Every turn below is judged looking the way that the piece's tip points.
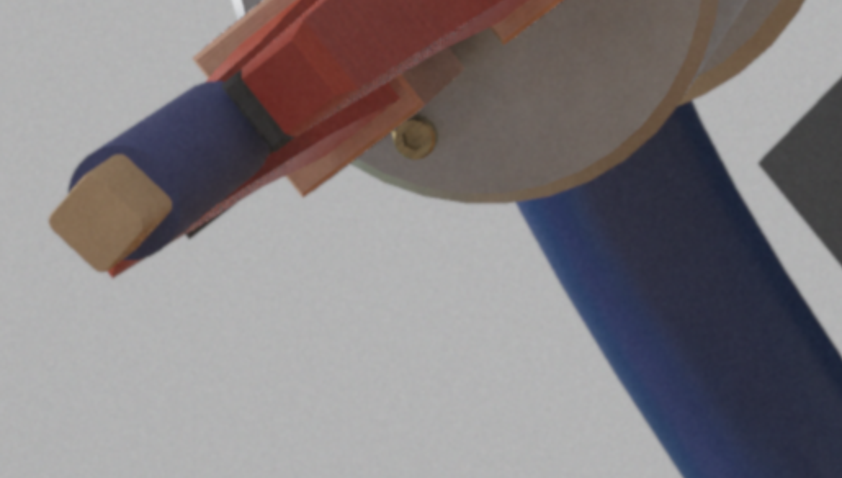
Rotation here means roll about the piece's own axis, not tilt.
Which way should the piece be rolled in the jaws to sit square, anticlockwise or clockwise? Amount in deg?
Anticlockwise, 9 deg
